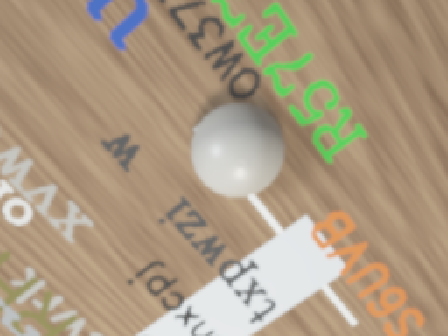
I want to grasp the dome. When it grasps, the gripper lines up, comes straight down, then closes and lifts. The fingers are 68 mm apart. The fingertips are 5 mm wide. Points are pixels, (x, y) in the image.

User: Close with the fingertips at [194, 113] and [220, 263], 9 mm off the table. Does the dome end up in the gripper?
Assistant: No.
